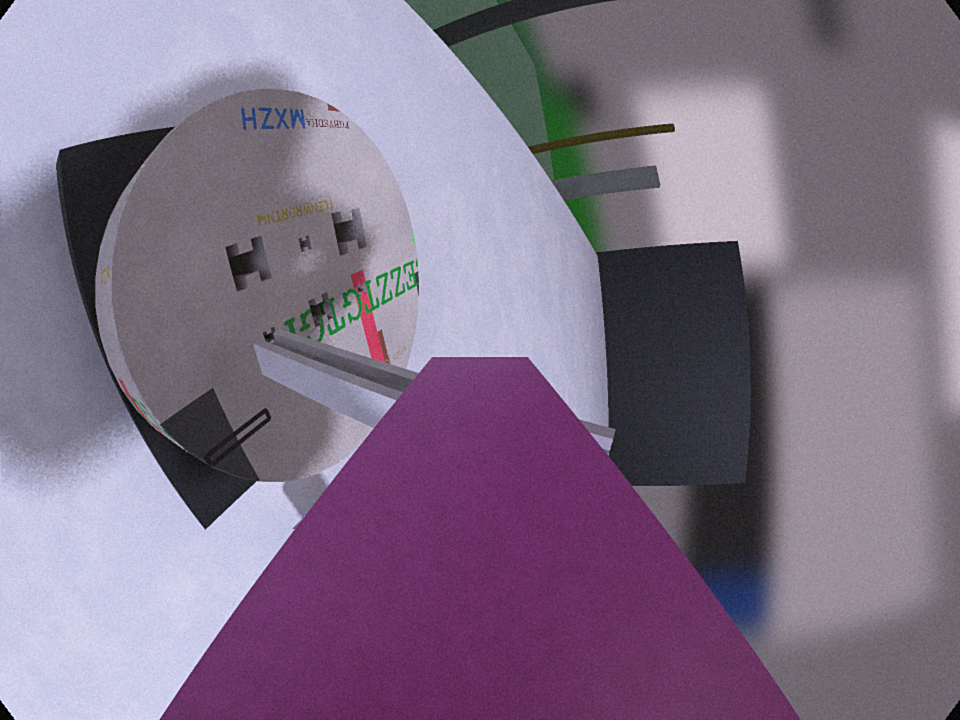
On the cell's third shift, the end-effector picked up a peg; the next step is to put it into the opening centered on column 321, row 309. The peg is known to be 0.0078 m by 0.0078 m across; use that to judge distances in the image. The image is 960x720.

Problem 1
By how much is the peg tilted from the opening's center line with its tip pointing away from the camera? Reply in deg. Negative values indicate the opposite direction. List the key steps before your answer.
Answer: Tip at (271, 351)
30 mm back along its center line: (362, 388)
If it were straight, that would be at (368, 358)
The difference has a component of 4.4 px towards the camera
At about 3.73 px/mm, that's 4.4 / 3.73 = 1.2 mm
Its tail end leans asin(1.2 / 30) = 2° that way, so its tip points away from the camera
So: 2
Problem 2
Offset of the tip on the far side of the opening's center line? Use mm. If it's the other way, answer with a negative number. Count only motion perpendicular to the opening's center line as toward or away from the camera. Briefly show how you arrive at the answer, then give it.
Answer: Tip at (271, 351), opening at (321, 309)
Gap along the axis ≈ 12.2 mm
Pushed straight in, it lands at (245, 349)
Its miss has a component of 75.8 px towards the camera
Scale that way ≈ 2.8 px/mm
Offset = 75.8 / 2.8 = 27.1 mm
So: -27.1
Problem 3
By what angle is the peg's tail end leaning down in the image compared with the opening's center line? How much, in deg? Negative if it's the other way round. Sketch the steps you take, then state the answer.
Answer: Tip at (271, 351)
30 mm back along its center line: (362, 388)
If it were straight, that would be at (368, 358)
The difference has a component of 29.6 px down in the image
At about 5.69 px/mm, that's 29.6 / 5.69 = 5.2 mm
Its tail end leans asin(5.2 / 30) = 10° that way, so its tip points up in the image
So: 10
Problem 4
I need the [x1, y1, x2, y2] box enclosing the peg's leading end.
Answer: [254, 330, 287, 372]
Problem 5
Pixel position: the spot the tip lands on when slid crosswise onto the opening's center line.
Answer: (350, 308)
